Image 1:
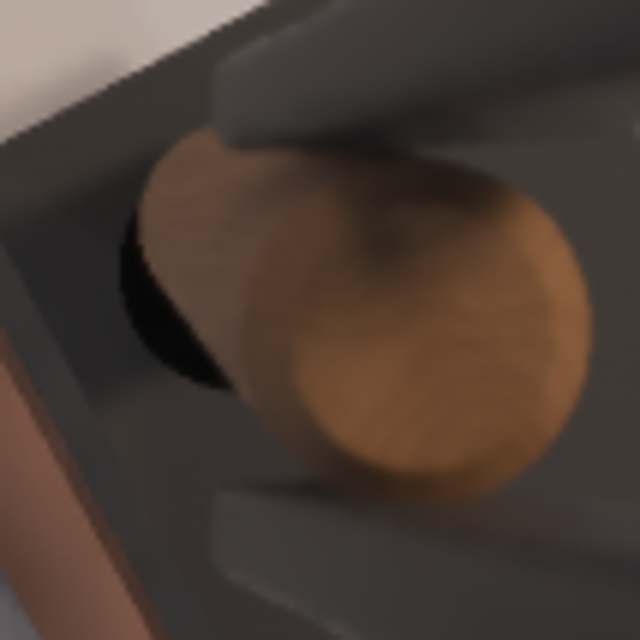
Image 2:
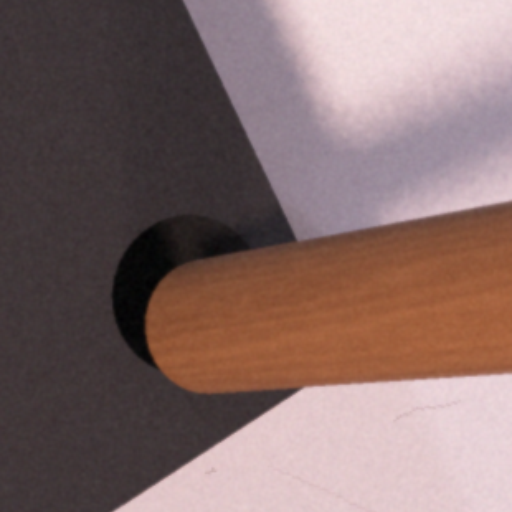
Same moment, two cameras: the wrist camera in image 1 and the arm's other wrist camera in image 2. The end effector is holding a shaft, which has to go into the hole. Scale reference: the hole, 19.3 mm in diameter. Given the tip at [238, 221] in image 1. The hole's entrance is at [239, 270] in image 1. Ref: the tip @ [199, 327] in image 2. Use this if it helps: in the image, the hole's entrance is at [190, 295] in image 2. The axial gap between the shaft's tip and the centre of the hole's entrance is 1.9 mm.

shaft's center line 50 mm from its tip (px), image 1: [312, 268]
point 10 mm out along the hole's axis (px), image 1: [261, 265]
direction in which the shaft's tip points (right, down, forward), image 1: [-0.08, -0.09, 0.99]
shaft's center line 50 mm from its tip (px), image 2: [458, 294]
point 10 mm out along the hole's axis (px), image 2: [226, 298]
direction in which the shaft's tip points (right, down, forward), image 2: [-0.69, 0.09, 0.72]
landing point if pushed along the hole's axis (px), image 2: [193, 326]
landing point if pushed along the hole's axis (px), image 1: [234, 222]
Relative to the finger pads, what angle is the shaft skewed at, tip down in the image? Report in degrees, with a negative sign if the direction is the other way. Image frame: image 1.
-5
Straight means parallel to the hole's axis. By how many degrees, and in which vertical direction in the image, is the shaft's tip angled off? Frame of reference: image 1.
7° up
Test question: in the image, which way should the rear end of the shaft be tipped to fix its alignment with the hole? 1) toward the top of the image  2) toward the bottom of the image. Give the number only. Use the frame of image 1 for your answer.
1
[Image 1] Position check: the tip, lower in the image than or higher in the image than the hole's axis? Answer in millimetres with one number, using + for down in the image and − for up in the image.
-4
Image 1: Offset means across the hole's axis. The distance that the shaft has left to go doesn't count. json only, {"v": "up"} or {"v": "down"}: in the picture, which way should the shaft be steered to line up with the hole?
{"v": "down"}
